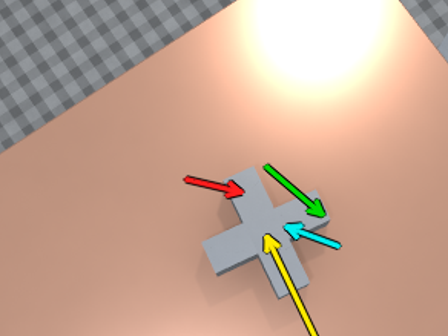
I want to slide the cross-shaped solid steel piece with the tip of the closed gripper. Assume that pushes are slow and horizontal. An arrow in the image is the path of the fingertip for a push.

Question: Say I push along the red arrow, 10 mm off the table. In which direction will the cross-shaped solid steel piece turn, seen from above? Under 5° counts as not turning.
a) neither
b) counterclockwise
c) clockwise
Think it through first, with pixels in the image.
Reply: The push goes from (186, 179) to (240, 192).
In the image, it goes mostly right.
The center of mass is at (265, 233).
The push's line passes above the center of mass.
Pushing right, above the center of mass, turns it clockwise.
Answer: c
